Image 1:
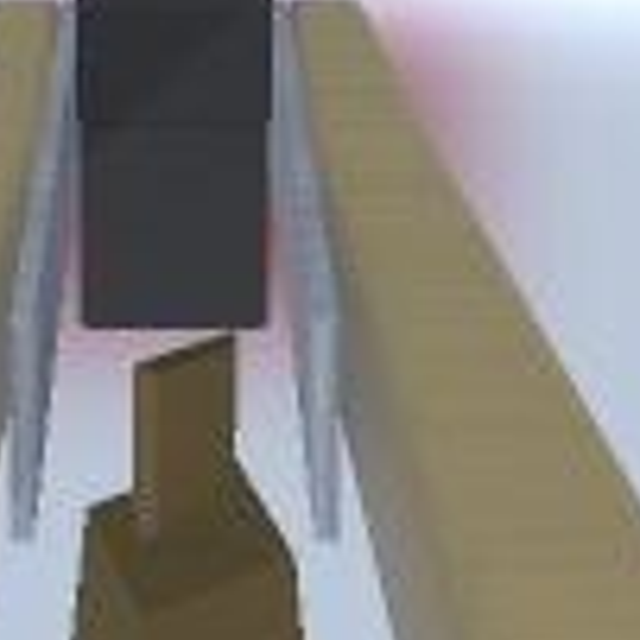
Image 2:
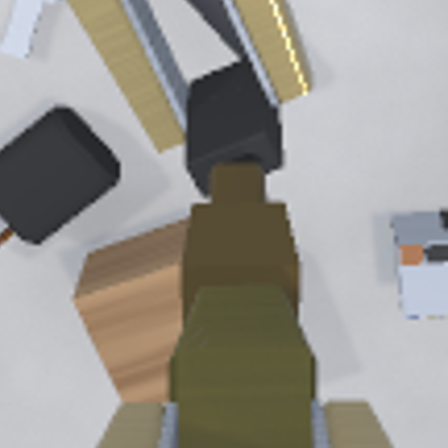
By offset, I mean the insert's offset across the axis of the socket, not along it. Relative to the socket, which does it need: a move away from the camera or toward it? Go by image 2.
away
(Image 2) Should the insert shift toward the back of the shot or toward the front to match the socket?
Toward the back
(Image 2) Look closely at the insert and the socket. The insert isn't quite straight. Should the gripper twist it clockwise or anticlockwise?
anticlockwise
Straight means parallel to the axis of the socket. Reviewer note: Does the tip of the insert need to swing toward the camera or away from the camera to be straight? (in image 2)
The tip needs to swing 2° away from the camera.
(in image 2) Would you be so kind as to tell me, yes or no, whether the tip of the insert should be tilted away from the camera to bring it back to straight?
Yes
